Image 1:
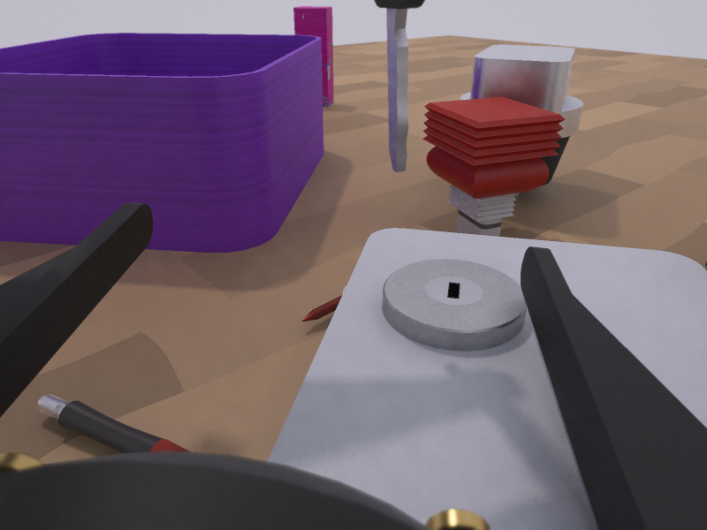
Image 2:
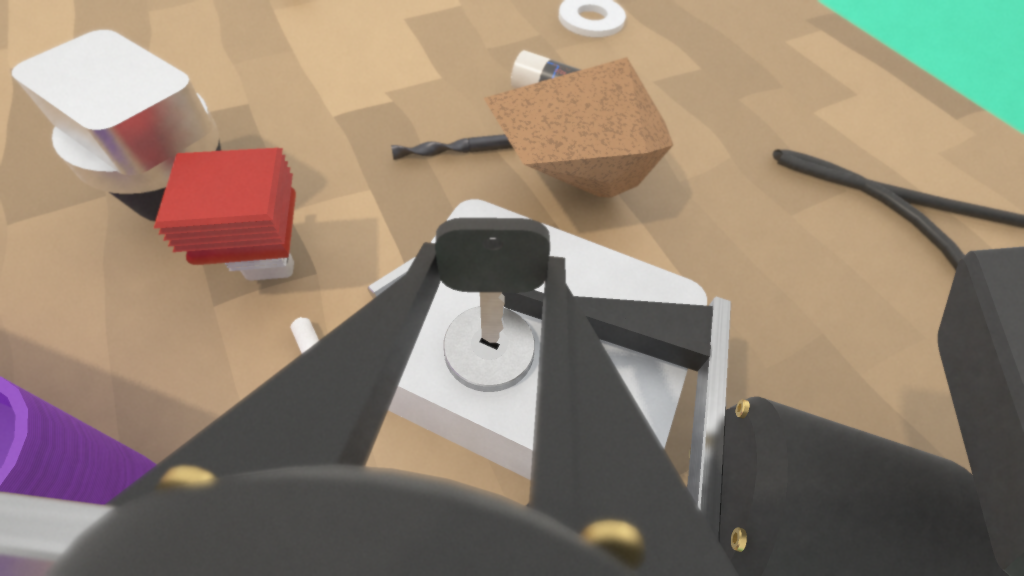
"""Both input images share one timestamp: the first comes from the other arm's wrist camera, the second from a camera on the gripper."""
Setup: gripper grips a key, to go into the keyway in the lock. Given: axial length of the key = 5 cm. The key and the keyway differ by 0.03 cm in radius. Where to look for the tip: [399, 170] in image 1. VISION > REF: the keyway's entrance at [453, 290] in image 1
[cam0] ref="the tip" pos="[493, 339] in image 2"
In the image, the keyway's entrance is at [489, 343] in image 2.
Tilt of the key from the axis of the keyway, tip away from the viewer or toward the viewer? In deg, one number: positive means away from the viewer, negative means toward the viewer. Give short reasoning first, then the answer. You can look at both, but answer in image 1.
If it were straight, the key would be seen about 72° from end-on
It's seen about 73° from end-on
Its rear end leans 73 - 72 = 1° away from the viewer, so its tip points toward the viewer
Answer: -1
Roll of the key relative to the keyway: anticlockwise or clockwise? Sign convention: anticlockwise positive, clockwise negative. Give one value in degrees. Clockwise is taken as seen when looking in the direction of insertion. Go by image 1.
25
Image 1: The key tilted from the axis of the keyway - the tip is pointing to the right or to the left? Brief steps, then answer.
Tip at [399, 170]
20 mm back along its center line: [397, 53]
If it were straight, that would be at [404, 53]
The difference has a component of 6.1 px to the left
At about 6.06 px/mm, that's 6.1 / 6.06 = 1.0 mm
Its rear end leans asin(1.0 / 20) = 3° that way, so its tip points to the right
Answer: Right
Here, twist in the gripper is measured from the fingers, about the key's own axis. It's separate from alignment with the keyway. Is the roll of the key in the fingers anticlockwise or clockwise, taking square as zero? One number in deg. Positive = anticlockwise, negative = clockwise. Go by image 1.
7
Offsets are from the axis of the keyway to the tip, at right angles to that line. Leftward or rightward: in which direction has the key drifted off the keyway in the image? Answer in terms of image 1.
Leftward
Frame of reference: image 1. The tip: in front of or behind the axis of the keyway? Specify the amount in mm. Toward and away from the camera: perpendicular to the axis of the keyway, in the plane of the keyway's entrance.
5.8 mm in front
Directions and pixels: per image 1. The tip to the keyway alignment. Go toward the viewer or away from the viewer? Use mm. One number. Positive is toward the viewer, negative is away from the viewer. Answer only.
-5.8
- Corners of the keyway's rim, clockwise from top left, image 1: [449, 282], [460, 283], [458, 299], [447, 297]
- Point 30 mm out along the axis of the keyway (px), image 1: [467, 151]
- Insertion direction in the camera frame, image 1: [0.00, 0.88, 0.47]
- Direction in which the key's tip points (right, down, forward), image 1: [0.05, 0.89, 0.46]
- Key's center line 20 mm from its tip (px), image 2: [493, 302]
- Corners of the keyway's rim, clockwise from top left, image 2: [482, 336], [500, 344], [497, 350], [478, 342]
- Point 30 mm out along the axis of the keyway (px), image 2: [491, 292]
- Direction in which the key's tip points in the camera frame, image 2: [-0.03, 0.52, 0.85]
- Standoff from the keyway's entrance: 27.6 mm
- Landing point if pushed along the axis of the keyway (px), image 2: [491, 381]
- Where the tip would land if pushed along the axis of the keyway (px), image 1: [393, 300]
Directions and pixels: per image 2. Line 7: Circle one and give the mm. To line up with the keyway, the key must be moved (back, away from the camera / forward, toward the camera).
Back, away from the camera, 13.5 mm
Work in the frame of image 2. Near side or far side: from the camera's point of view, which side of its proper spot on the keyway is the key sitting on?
Near side
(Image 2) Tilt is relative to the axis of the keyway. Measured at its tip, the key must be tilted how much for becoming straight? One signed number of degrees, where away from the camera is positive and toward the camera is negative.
-3°
